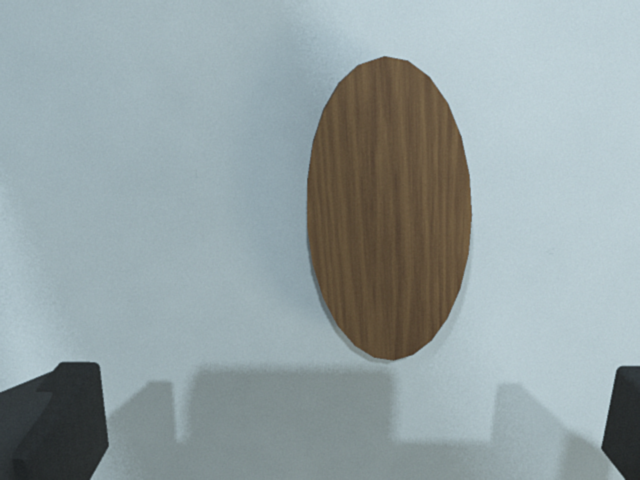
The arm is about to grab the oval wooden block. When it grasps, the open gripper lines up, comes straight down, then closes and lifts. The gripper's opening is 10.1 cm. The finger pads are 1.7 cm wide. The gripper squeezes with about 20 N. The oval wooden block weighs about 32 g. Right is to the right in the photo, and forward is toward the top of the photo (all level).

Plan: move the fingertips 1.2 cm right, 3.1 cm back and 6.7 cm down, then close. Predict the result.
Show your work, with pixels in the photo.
Open fingertips: (226, 370) and (524, 372)
Their height above the table: 0.8 cm
Way in: clear.
The fingers overlap it by 0.7 cm from their tips.
They only catch its edge, so the first finger pushes it aside.
Answer: A finger catches its edge, and pushes it aside.
